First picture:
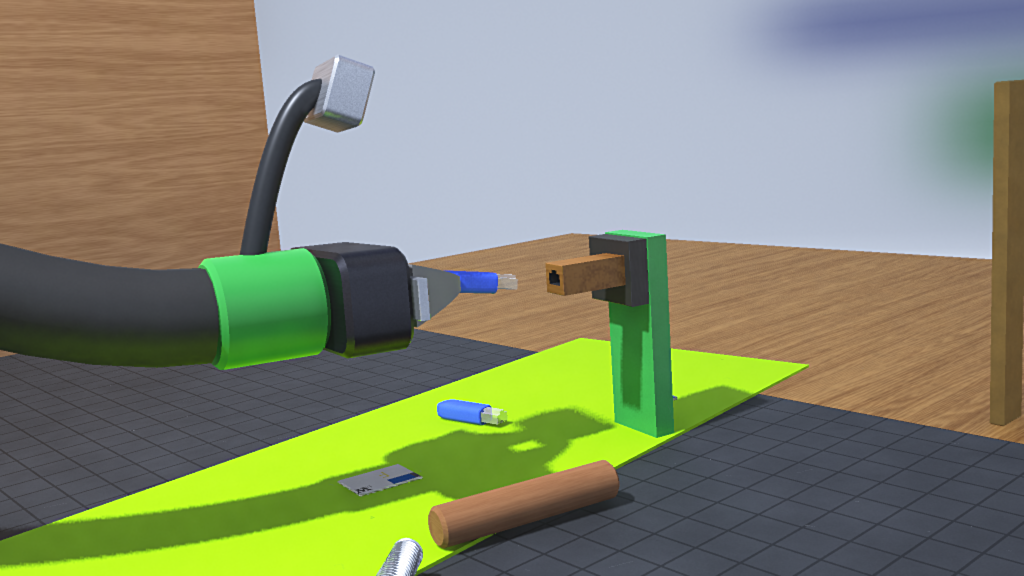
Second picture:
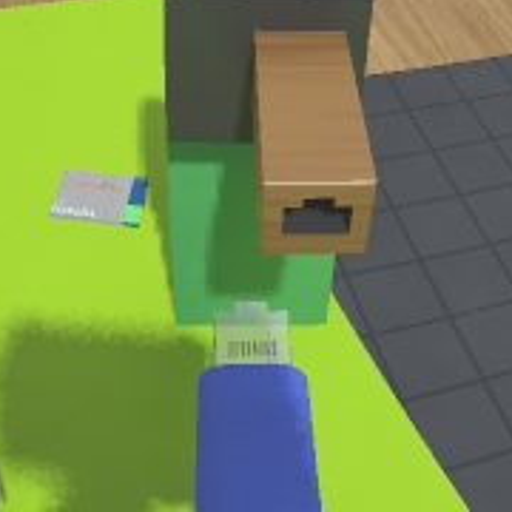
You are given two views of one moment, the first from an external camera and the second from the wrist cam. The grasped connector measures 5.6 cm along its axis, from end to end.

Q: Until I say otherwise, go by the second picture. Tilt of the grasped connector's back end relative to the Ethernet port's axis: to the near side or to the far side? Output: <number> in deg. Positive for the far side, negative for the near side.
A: -10
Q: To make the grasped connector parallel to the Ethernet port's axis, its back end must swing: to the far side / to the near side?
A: far side
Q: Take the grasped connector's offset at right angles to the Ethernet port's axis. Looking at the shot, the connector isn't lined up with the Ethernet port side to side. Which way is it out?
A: Left
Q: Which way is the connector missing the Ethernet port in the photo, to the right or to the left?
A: It's missing it to the left.
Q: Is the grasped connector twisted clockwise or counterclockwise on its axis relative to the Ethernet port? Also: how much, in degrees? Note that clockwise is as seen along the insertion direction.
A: counterclockwise, 2°
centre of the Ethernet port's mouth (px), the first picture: (554, 279)
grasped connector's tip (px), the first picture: (513, 283)
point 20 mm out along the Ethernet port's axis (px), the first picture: (527, 283)
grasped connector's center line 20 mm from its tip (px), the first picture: (485, 282)
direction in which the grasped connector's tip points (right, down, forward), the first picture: [0.87, 0.03, 0.50]
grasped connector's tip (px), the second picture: (251, 324)
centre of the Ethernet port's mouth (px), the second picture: (317, 221)
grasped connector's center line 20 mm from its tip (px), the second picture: (254, 415)
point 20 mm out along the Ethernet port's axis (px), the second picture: (328, 306)
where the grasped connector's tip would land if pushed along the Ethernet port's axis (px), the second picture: (246, 224)
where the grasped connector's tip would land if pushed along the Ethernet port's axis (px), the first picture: (543, 278)
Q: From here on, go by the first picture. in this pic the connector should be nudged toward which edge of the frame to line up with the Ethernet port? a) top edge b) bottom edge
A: b
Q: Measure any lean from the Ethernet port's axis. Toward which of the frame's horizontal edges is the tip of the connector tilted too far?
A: Toward the bottom edge
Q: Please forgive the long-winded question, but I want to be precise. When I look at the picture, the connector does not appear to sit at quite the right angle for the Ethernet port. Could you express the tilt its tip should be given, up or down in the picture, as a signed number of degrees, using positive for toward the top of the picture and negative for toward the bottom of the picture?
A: +10°
